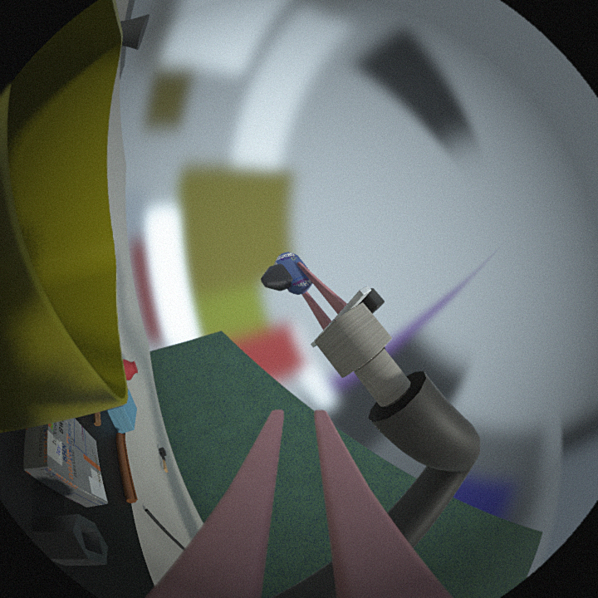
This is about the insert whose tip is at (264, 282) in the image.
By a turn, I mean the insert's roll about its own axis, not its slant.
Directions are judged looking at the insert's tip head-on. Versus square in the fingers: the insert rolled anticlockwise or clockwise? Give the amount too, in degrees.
Clockwise, 3°
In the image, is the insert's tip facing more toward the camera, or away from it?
Toward
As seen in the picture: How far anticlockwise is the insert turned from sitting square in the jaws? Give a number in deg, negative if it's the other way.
-3
